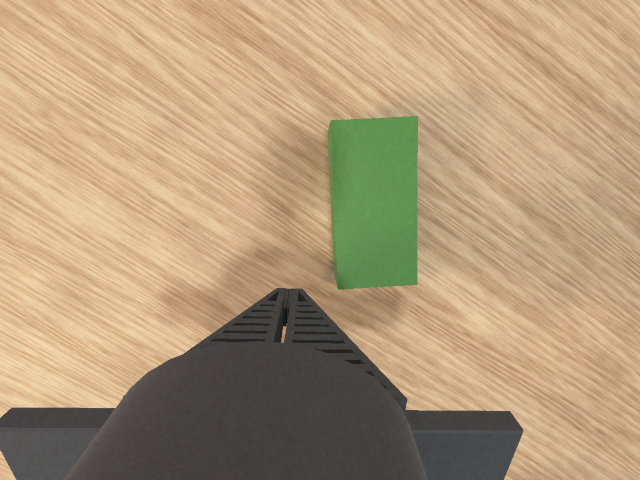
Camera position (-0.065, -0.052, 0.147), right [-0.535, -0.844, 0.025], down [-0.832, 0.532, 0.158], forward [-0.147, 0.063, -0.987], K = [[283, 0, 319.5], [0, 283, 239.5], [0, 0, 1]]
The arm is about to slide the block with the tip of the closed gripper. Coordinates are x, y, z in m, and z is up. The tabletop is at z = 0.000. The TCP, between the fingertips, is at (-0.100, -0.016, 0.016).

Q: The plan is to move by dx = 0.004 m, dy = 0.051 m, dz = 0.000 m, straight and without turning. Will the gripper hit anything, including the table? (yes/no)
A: no

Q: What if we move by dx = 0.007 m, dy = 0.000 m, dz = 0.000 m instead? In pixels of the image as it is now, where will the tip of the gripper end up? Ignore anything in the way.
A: (281, 285)

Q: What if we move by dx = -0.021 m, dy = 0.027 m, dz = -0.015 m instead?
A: (271, 344)

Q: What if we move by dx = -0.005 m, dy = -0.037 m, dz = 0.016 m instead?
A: (365, 276)

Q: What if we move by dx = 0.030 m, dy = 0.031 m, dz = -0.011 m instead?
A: (208, 275)

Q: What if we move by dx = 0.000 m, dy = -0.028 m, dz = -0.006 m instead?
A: (337, 263)

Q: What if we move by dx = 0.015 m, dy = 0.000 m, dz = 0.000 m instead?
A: (272, 272)
